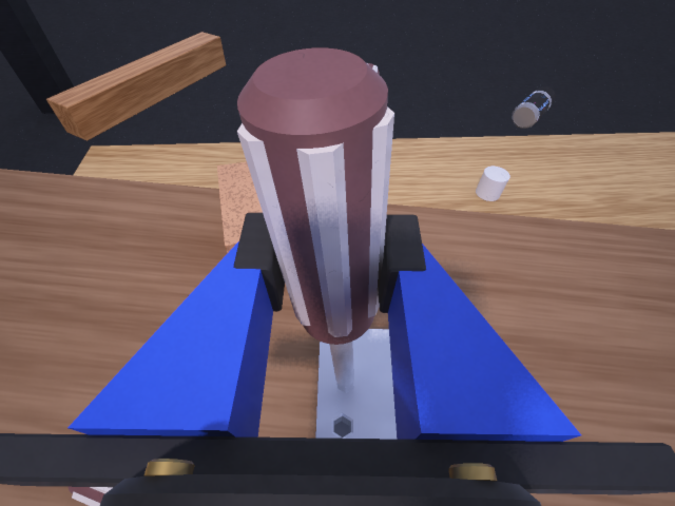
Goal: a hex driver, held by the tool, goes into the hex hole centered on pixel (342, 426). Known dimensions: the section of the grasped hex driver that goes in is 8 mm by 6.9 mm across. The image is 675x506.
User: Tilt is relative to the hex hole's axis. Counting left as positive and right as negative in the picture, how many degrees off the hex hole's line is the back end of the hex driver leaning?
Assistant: 5°

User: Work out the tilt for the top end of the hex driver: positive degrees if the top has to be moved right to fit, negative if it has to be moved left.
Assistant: +5°

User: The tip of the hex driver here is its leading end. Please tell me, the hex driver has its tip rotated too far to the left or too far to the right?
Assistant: Too far to the right.

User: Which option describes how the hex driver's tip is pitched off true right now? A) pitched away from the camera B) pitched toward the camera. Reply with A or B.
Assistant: A

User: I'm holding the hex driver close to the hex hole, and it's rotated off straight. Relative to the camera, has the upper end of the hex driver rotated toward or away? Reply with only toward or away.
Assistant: toward

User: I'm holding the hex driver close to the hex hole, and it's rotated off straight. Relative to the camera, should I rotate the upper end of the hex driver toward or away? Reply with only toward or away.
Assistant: away

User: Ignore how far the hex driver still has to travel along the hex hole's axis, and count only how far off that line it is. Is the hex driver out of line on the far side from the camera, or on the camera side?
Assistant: On the far side from the camera, 16.3 mm.
